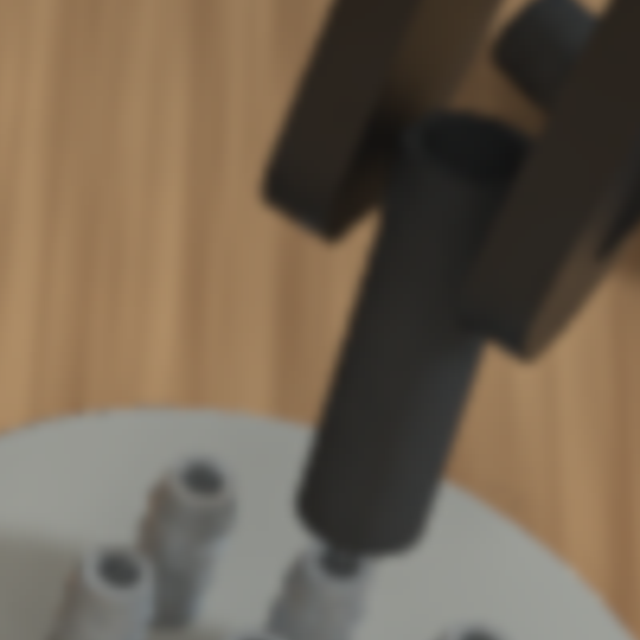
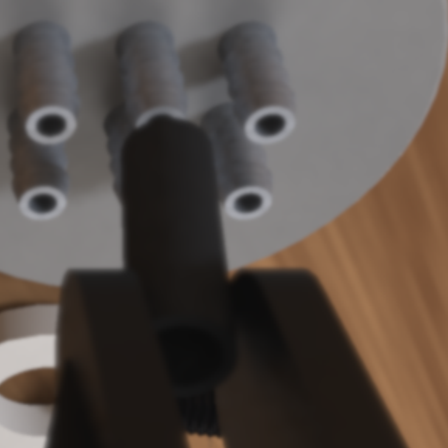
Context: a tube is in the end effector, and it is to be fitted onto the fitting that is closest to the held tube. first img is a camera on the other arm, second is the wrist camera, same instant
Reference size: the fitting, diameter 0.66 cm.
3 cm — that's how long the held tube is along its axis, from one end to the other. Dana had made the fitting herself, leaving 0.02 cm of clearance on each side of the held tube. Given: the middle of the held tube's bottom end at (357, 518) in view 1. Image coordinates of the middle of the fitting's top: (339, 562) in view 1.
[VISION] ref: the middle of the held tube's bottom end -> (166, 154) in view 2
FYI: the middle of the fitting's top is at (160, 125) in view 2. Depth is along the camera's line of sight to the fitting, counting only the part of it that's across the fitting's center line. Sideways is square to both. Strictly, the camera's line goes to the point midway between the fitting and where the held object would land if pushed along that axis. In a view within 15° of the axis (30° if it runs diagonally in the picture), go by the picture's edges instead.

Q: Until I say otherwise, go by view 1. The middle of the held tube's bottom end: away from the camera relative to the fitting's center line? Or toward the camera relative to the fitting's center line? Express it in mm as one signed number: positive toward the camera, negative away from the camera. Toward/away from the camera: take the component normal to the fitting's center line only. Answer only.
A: -0.2
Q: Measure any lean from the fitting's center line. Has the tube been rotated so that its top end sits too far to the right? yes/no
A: no
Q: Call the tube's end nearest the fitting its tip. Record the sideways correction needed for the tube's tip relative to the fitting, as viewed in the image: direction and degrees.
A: Left, 4.5°
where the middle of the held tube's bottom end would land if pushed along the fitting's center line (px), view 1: (339, 561)
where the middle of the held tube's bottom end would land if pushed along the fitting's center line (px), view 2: (160, 124)
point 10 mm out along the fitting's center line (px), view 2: (174, 192)
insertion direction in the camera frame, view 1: [-0.09, 0.61, 0.79]
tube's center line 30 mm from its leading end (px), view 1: (473, 153)
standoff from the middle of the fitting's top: 4.6 mm
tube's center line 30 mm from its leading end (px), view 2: (181, 353)
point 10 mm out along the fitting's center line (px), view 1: (379, 470)
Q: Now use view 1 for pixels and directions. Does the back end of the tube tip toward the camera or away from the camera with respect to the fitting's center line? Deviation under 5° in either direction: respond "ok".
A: away
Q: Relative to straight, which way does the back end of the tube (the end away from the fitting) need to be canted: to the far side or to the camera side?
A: Camera side
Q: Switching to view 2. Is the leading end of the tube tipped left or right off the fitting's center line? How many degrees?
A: right, 3.8°
